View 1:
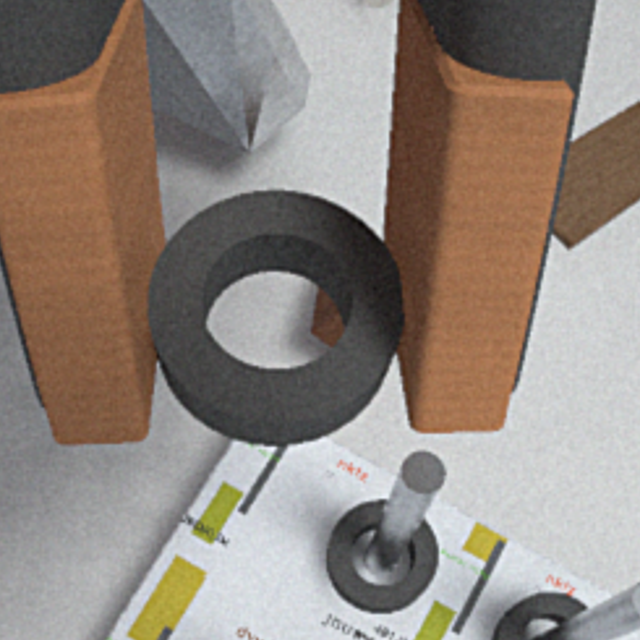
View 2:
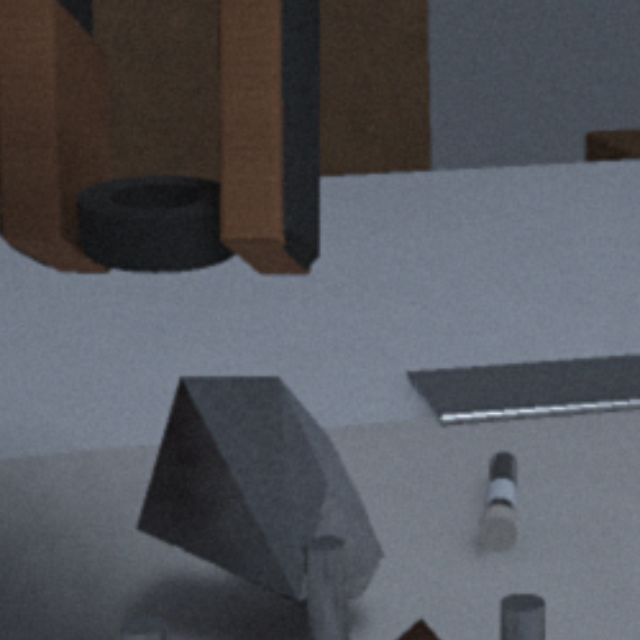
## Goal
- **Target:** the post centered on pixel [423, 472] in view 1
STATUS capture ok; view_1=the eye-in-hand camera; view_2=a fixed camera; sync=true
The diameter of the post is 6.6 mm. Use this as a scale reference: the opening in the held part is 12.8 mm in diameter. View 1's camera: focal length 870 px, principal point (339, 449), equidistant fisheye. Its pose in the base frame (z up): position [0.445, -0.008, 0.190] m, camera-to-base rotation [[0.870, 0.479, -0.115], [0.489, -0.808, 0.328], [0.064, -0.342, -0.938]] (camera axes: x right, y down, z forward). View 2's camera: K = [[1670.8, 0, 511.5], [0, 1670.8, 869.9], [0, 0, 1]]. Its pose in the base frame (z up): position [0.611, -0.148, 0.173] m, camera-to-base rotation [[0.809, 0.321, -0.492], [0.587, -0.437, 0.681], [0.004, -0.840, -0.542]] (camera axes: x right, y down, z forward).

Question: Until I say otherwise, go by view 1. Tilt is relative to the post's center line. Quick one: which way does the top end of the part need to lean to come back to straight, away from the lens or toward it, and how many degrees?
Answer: Away from the lens, 3°
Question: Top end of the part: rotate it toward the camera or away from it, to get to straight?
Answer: Away
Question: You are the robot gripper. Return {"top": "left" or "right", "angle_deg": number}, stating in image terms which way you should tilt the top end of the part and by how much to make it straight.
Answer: {"top": "left", "angle_deg": 3}
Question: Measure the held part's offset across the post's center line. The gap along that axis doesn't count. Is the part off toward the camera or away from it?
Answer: toward
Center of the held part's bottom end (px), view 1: (274, 333)
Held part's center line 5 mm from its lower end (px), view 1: (276, 310)
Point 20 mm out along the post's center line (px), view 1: (448, 419)
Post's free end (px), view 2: (324, 543)
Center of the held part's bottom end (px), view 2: (162, 249)
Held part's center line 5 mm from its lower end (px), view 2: (158, 213)
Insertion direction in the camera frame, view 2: [0.00, 0.84, 0.54]
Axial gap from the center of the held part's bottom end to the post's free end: 4.39 cm
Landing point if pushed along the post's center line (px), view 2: (192, 540)
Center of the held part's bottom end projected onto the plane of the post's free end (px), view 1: (276, 479)
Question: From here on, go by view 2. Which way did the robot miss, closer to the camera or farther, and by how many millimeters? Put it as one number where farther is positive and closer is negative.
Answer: +4.1 mm
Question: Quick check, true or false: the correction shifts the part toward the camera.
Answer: True
